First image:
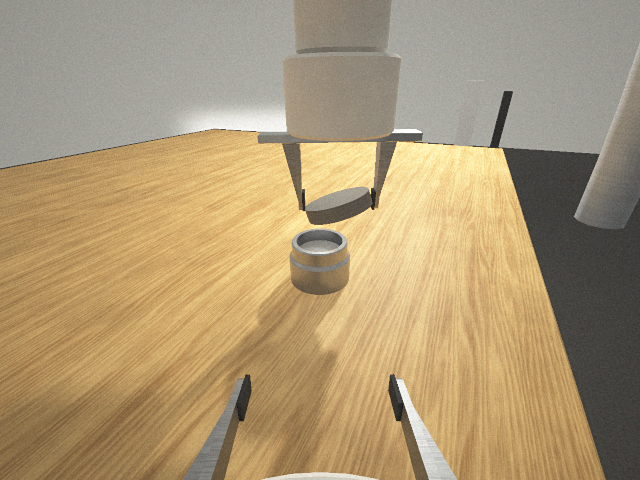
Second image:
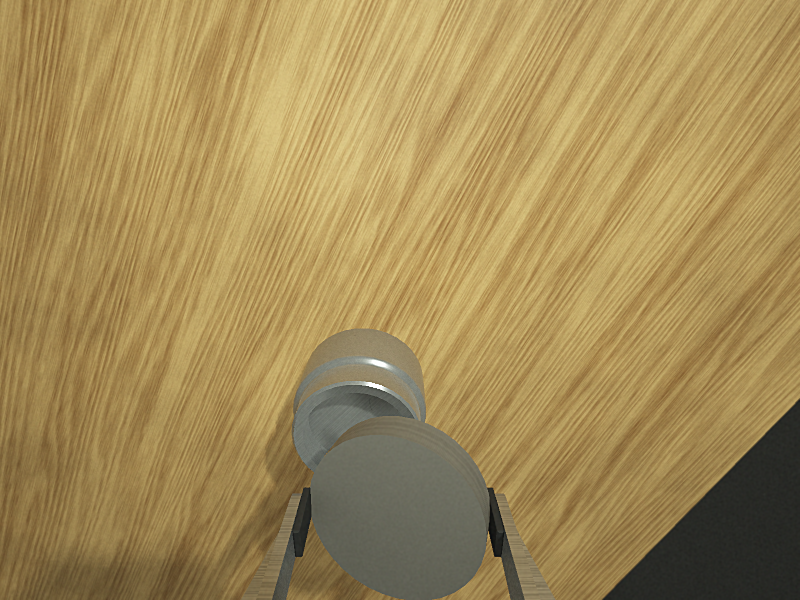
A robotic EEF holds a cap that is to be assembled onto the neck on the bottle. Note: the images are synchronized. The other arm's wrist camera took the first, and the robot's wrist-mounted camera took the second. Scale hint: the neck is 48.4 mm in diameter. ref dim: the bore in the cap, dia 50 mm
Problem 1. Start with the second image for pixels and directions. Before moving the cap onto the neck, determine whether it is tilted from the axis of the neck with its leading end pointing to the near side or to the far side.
far side
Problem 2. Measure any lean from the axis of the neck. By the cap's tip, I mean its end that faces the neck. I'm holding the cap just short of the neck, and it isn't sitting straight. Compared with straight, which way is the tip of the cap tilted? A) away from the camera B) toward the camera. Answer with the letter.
A
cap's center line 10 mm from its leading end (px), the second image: [394, 516]
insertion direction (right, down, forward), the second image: [0.00, -0.35, 0.94]
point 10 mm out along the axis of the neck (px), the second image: [353, 457]
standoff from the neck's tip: 26.2 mm
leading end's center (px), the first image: [340, 211]
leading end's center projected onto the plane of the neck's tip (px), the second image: [402, 438]
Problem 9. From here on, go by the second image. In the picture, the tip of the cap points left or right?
right
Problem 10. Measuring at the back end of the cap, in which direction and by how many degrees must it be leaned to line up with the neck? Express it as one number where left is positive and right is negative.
-17°
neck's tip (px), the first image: [319, 240]
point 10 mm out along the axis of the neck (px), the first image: [319, 229]
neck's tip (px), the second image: [356, 438]
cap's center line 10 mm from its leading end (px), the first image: [336, 200]
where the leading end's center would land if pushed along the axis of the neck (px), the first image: [339, 239]
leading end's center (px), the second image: [403, 494]
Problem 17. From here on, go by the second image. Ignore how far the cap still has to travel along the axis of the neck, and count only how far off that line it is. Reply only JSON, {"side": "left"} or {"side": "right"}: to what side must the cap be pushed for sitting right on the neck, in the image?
{"side": "left"}
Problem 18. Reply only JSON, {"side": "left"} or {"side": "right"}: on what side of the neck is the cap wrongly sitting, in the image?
{"side": "right"}
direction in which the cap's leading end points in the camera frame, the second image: [0.29, -0.20, 0.94]
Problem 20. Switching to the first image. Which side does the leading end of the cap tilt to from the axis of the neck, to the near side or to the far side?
near side
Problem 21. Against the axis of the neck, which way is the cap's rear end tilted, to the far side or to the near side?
far side
